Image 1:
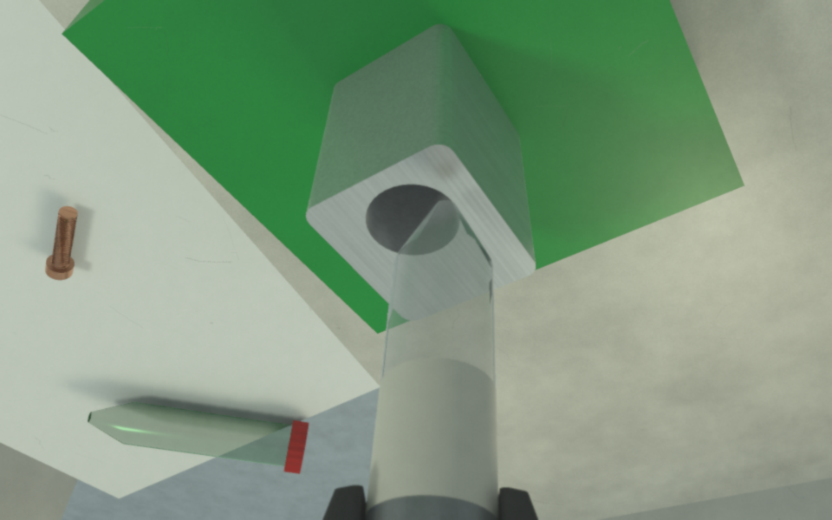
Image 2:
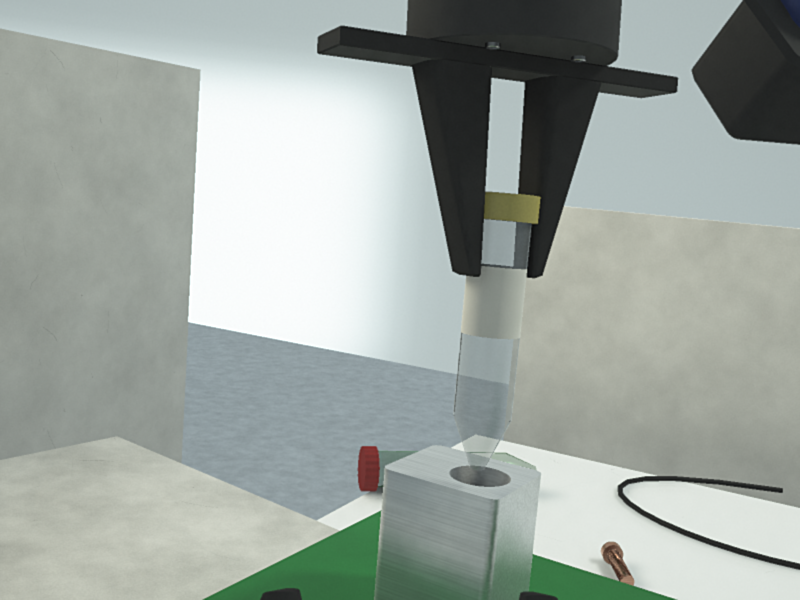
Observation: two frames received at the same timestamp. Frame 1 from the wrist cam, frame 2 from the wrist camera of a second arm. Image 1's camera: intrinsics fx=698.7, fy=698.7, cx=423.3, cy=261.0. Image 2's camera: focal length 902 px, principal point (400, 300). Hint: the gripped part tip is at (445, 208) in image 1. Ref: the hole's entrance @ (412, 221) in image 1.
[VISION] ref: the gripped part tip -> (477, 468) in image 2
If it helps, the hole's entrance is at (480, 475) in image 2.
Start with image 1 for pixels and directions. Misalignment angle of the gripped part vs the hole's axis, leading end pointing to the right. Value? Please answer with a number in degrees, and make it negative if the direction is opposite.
+2
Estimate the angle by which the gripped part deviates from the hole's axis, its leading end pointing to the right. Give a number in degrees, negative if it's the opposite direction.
+2
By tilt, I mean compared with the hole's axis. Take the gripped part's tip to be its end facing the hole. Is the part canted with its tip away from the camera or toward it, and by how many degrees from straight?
Tip toward the camera, 2°
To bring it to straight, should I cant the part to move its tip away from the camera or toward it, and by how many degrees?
Tip away from the camera, 2°
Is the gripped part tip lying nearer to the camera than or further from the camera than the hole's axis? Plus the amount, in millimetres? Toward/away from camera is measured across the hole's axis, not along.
nearer, 10.4 mm
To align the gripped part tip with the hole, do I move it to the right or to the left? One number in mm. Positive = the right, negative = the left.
-7.8
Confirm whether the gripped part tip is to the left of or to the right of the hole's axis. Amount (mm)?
right, 7.8 mm
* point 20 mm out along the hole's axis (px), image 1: (409, 279)
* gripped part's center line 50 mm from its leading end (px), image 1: (437, 397)
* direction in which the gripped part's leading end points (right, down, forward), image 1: [0.05, -0.73, 0.68]
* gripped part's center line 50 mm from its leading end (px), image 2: (490, 330)
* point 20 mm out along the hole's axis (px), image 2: (485, 424)
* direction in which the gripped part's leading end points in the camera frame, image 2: [-0.09, 0.99, 0.09]
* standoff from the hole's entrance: 7.1 mm
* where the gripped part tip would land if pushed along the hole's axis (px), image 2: (475, 487)
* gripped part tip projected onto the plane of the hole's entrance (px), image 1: (445, 189)
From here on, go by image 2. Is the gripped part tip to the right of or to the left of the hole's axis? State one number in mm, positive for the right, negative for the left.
-1.4
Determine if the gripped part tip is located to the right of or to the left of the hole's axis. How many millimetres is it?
left, 1.4 mm
